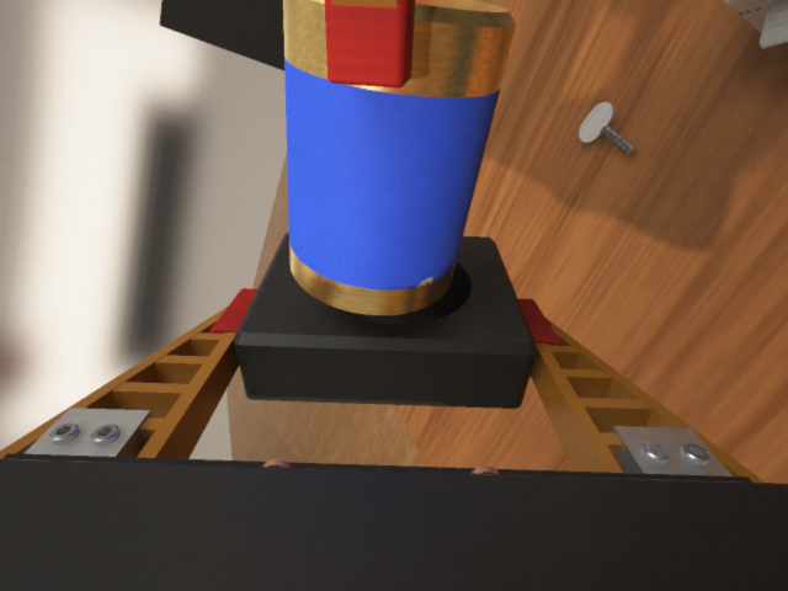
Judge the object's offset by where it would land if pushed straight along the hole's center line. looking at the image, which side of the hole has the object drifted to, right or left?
left
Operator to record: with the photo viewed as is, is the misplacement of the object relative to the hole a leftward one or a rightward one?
Leftward
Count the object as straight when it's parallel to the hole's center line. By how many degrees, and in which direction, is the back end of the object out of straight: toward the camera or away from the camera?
4°, toward the camera
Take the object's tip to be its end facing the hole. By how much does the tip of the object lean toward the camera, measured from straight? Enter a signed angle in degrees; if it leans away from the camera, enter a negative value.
-4°
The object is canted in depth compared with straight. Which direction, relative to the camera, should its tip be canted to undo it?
Toward the camera
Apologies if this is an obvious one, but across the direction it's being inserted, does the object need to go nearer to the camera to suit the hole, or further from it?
further
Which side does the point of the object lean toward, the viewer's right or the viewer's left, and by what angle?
The viewer's left, 5°
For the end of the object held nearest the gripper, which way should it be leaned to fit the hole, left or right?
left
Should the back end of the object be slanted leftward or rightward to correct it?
It should be slanted leftward.
